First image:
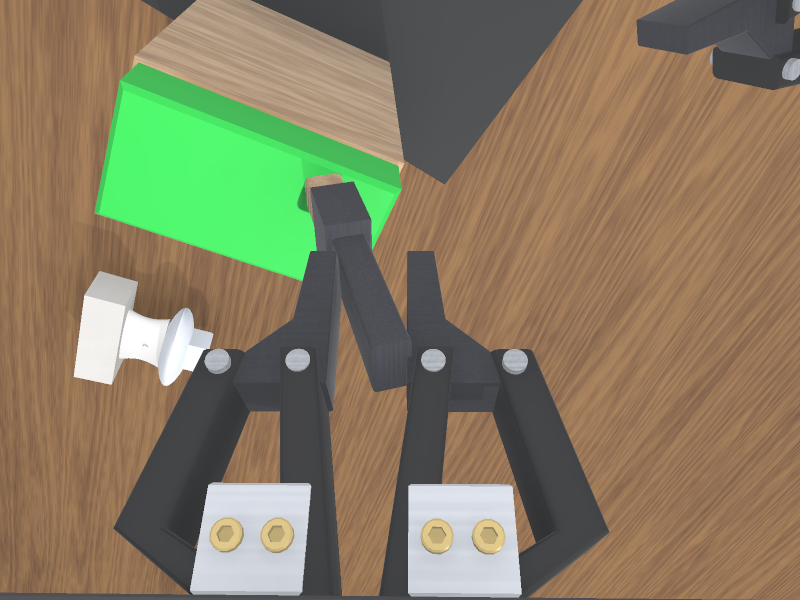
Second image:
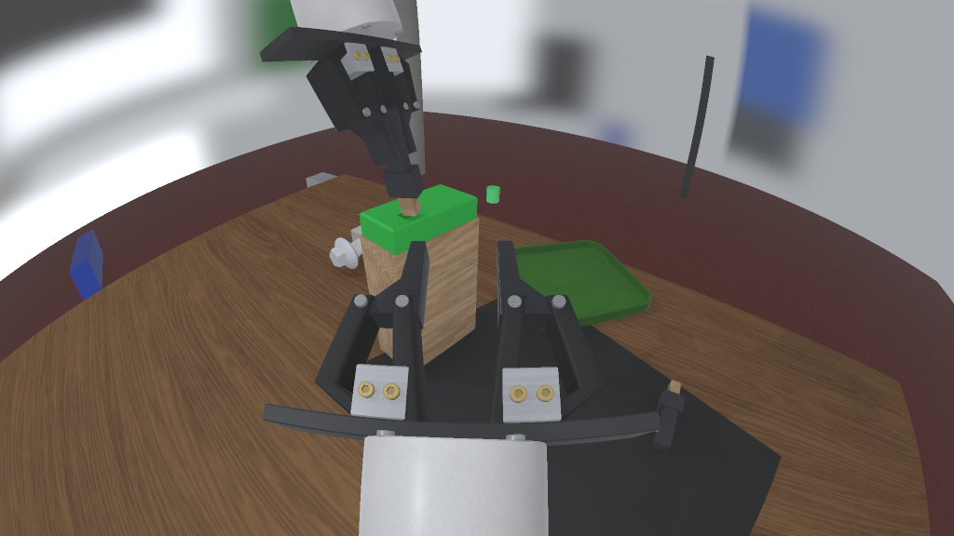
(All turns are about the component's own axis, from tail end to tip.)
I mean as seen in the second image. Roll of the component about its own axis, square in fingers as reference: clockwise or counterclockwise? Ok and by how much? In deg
1.1° clockwise
